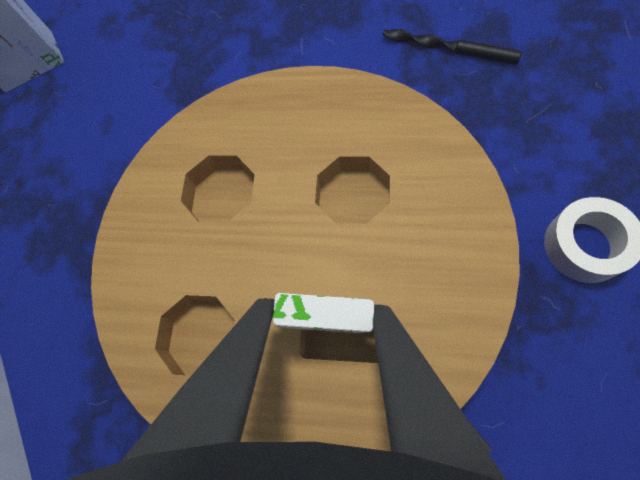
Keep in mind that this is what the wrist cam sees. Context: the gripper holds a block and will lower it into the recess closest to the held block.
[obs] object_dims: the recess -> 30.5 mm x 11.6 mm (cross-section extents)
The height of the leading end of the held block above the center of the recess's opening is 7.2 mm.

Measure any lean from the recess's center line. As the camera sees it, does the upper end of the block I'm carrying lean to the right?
Yes
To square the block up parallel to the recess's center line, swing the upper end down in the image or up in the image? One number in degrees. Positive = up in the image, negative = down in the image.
6
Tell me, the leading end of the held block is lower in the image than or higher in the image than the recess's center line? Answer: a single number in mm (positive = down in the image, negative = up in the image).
-7.9
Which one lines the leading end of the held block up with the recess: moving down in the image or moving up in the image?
down
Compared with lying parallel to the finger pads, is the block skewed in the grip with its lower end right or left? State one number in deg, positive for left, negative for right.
5
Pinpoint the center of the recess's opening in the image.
[345, 343]
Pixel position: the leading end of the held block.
[318, 316]
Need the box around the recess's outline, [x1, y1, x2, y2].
[298, 323, 391, 364]
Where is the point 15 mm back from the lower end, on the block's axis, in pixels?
[322, 313]
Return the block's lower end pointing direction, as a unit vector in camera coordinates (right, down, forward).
[-0.08, 0.22, 0.97]
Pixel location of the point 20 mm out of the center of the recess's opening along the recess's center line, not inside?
[340, 336]
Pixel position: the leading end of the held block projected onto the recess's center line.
[343, 340]
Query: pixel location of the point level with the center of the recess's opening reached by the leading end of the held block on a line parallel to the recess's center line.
[321, 319]
